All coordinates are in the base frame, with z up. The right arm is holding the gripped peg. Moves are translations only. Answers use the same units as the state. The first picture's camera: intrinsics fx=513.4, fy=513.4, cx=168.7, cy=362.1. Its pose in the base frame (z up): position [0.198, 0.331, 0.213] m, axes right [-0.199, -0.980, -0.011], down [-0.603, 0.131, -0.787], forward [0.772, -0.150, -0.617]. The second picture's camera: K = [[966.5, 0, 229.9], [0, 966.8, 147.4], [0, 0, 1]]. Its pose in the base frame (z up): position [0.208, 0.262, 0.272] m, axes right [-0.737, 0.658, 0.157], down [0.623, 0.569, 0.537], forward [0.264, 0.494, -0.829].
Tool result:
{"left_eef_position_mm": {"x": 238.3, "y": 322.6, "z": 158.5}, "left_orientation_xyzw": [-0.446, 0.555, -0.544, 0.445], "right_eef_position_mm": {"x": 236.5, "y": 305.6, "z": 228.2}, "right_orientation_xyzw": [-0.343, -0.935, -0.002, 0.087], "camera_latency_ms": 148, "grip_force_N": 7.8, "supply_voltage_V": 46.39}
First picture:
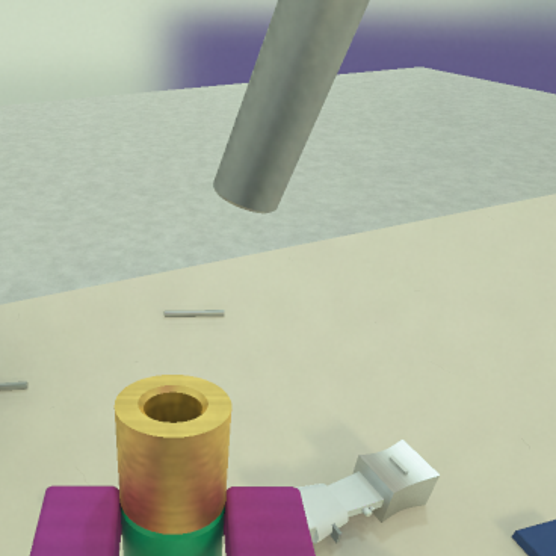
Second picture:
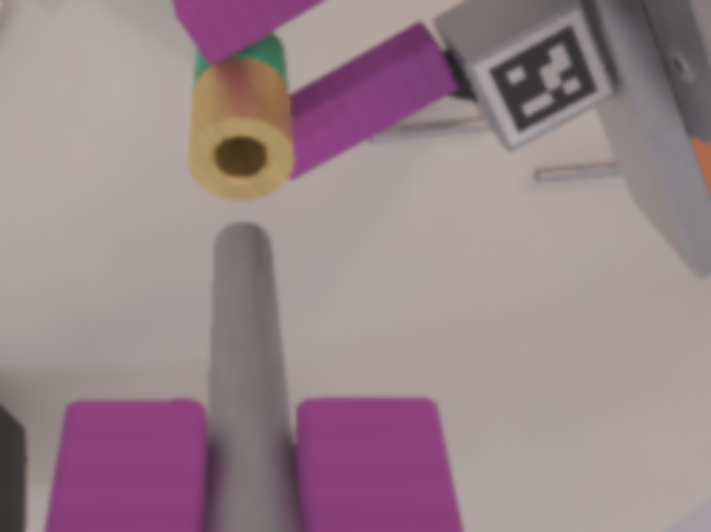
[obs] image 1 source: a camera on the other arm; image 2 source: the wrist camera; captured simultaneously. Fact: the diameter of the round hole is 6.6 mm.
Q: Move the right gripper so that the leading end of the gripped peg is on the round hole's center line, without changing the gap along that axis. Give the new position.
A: {"x": 241.1, "y": 310.8, "z": 227.6}
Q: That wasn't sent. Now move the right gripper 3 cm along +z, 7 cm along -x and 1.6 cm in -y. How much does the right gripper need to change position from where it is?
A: {"x": -70.0, "y": -16.0, "z": 30.0}
